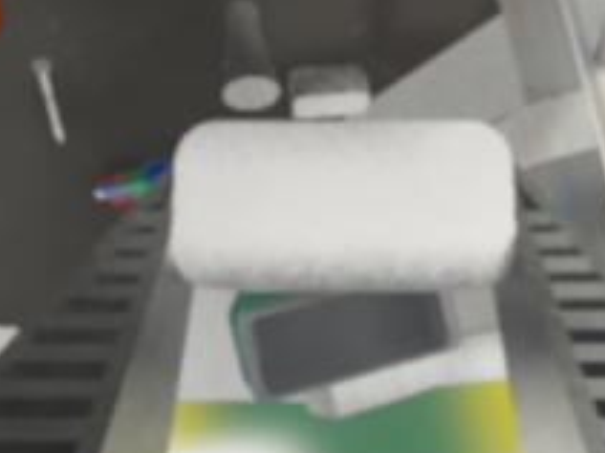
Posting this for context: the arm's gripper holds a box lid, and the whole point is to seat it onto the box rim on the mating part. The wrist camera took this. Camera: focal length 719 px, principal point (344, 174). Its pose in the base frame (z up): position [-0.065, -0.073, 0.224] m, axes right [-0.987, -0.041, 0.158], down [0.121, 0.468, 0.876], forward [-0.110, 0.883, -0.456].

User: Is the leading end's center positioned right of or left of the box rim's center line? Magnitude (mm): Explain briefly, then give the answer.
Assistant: Leading end at (343, 221), box rim at (351, 333)
Gap along the axis ≈ 10.1 mm
Pushed straight on, it lands at (337, 221)
Its miss has a component of 14.1 px left
Scale that way ≈ 6.38 px/mm
Offset = 14.1 / 6.38 = 2.2 mm
Answer: Left, 2.2 mm
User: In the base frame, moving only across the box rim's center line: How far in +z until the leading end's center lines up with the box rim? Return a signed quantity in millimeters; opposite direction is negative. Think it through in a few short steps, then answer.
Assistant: Move right ≈ 2.2 mm, along [-0.99, 0.05, 0.12]
Move down in the image ≈ 17.3 mm, along [0.13, 0.40, 0.91]
z: 2.2 × 0.12 + 17.3 × 0.91 = 16.0 mm
Answer: 16.0
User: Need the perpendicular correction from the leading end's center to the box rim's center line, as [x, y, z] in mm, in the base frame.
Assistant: [0.0, 7.1, 15.9]
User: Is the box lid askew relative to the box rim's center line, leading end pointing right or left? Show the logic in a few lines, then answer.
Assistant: Leading end at (343, 221)
10 mm back along its center line: (343, 212)
If it were straight, that would be at (351, 220)
The difference has a component of 7.7 px left
At about 7.71 px/mm, that's 7.7 / 7.71 = 1.0 mm
Its rear end leans asin(1.0 / 10) = 6° that way, so its leading end points right
Answer: Right
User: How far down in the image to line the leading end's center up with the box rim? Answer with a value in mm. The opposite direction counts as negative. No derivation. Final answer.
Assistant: 17.3
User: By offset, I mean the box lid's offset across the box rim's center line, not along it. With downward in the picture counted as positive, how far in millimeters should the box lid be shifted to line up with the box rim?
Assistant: +17.3 mm
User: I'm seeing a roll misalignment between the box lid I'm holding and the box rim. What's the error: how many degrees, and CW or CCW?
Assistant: 15° CW
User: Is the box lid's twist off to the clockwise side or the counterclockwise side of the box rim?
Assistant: clockwise
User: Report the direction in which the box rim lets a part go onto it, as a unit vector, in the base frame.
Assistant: [0.00, 0.91, -0.41]
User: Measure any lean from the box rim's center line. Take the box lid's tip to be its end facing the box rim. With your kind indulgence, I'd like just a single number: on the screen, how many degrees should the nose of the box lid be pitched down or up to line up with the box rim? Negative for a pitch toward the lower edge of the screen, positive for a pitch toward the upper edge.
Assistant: +6°
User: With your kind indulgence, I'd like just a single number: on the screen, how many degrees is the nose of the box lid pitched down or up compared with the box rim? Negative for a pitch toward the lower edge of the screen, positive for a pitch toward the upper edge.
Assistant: -6°
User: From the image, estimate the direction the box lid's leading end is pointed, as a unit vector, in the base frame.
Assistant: [-0.09, 0.95, -0.30]
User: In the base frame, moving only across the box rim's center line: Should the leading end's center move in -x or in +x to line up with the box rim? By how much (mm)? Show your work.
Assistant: Move right ≈ 2.2 mm, along [-0.99, 0.05, 0.12]
Move down in the image ≈ 17.3 mm, along [0.13, 0.40, 0.91]
x: 2.2 × -0.99 + 17.3 × 0.13 = 0.1 mm
Answer: +x, 0.1 mm
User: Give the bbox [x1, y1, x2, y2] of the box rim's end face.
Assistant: [232, 261, 466, 407]
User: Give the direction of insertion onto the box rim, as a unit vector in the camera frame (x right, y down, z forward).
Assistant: [-0.10, 0.07, 0.99]
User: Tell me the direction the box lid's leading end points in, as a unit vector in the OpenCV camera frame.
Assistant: [0.00, 0.18, 0.98]
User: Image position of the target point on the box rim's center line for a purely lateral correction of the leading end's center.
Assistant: (359, 343)
